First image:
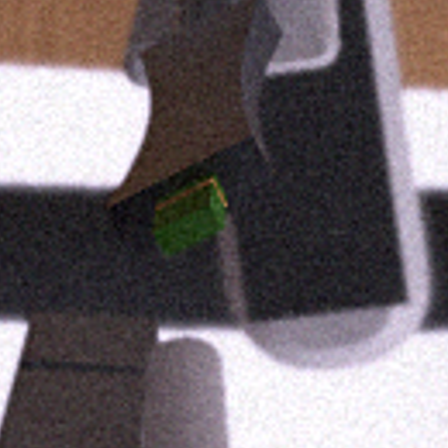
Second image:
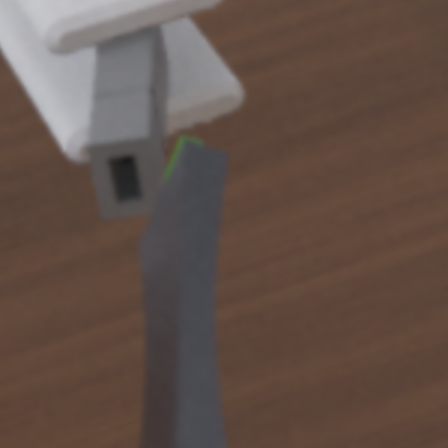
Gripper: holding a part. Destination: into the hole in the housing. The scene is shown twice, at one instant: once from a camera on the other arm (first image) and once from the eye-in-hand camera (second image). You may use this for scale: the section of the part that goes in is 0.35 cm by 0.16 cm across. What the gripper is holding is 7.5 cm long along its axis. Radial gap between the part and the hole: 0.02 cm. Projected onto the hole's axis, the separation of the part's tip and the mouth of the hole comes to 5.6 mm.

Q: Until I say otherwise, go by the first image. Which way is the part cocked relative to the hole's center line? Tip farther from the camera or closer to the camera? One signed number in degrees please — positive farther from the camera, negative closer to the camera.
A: 0
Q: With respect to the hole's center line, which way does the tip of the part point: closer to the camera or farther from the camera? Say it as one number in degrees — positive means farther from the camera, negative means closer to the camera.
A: 0
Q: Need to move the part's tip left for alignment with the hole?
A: Yes
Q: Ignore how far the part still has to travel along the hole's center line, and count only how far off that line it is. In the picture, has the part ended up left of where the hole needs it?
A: No
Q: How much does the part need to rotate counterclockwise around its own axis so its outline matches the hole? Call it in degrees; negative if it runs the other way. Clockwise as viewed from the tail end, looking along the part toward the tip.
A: +30
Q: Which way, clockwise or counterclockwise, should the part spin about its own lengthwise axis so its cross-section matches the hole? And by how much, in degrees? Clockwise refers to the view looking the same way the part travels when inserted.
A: Counterclockwise, 30°
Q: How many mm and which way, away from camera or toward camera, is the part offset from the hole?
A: 6 mm toward the camera.
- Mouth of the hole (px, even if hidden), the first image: (93, 361)
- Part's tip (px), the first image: (187, 231)
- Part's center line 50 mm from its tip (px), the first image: (214, 14)
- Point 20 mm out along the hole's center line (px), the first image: (118, 239)
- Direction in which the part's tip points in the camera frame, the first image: [-0.08, 0.07, -0.99]
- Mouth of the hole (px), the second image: (125, 178)
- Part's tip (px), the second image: (183, 156)
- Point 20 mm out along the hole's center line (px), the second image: (115, 332)
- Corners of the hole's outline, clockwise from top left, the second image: (107, 158), (134, 154), (143, 199), (116, 203)
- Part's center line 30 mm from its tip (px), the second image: (178, 408)
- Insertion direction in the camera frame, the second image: [-0.03, -0.43, 0.90]
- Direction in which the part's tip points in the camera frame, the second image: [-0.03, -0.43, 0.90]
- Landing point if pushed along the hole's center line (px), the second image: (184, 118)
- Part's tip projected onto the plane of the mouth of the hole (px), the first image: (183, 265)
